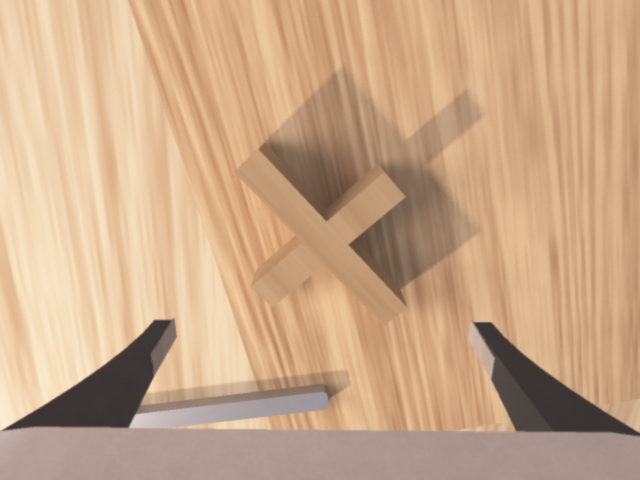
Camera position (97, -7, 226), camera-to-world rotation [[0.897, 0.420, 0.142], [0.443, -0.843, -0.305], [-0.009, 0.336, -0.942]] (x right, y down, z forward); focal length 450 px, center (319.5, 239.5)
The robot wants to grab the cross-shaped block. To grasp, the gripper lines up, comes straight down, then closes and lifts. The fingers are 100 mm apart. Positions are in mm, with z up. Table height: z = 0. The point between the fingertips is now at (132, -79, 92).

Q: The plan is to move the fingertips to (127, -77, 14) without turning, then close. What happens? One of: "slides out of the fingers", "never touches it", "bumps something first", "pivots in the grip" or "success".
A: success

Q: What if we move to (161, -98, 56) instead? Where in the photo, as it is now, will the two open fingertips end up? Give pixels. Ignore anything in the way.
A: (247, 345) and (475, 347)

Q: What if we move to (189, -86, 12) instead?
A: (317, 302) and (506, 303)

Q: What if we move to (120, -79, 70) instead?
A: (163, 284) and (424, 286)

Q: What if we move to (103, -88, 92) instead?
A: (85, 314) and (381, 316)

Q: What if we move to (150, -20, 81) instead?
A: (299, 191) and (603, 192)

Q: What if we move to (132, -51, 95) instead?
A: (203, 263) and (520, 266)
